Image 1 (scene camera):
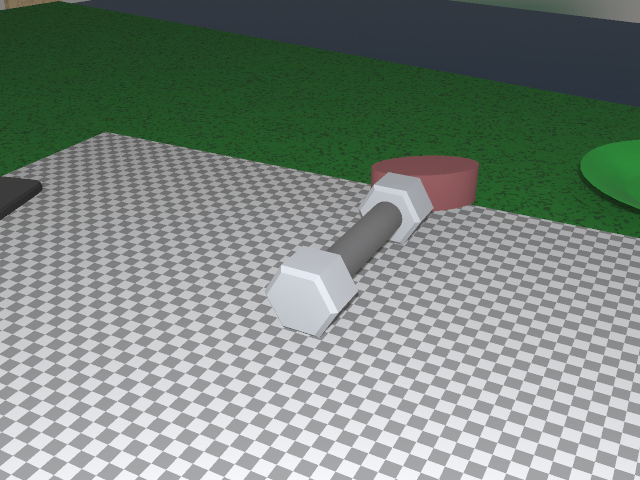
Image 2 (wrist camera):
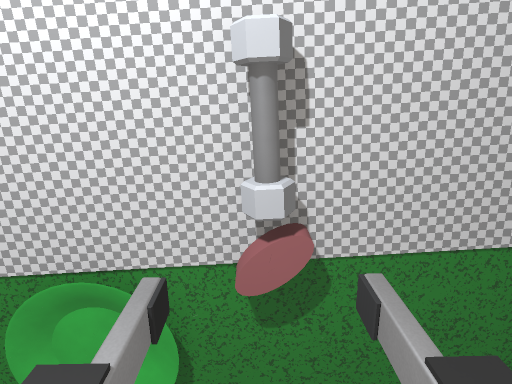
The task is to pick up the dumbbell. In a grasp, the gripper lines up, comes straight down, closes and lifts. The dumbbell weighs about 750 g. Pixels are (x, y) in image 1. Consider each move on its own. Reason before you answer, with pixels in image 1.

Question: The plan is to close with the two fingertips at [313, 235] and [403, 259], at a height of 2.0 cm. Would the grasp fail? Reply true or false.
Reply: Way in: clear.
The fingers overlap it by 1.4 cm from their tips.
Width at the pads: 2.4 cm
Once gripped, the pads press on it head-on.
Weight: about 750 g
Center of mass: [357, 245], 0.1 cm horizontally from the middle of where it's gripped
The pads can hold that.
Answer: false

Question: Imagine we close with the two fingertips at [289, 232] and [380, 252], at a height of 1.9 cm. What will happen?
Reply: Way in: clear.
The fingers overlap it by 1.5 cm from their tips.
Width at the pads: 2.4 cm
Once gripped, the pads press on it head-on.
Weight: about 750 g
Center of mass: [357, 245], 0.3 cm horizontally from the middle of where it's gripped
The pads can hold that.
Answer: It's held firmly, and lifts cleanly.
